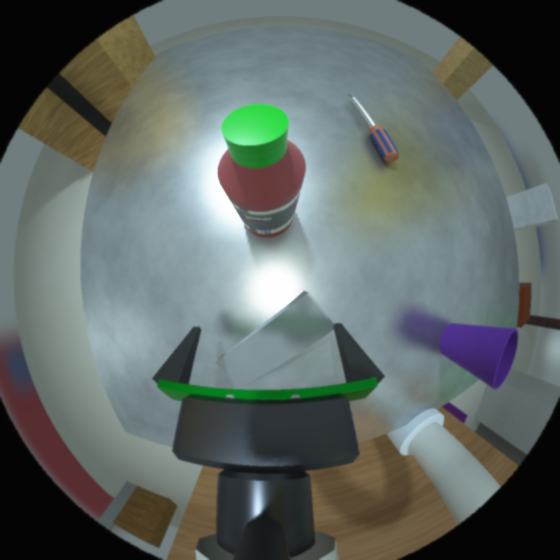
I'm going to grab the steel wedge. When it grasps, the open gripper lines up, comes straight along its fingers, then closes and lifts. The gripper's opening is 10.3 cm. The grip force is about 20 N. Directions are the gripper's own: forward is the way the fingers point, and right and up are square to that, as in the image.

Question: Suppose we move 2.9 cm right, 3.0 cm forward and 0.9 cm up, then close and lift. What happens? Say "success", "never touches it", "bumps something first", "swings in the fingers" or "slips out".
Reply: slips out

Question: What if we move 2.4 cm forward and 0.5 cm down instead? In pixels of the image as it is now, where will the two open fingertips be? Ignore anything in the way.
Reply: (209, 311) and (326, 308)

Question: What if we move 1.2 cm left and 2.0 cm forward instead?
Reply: (194, 310) and (314, 307)

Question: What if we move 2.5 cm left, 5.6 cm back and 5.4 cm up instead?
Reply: (100, 336) and (329, 349)

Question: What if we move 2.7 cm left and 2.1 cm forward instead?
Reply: (179, 309) and (295, 308)

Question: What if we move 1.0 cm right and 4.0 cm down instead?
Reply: (223, 356) and (335, 352)
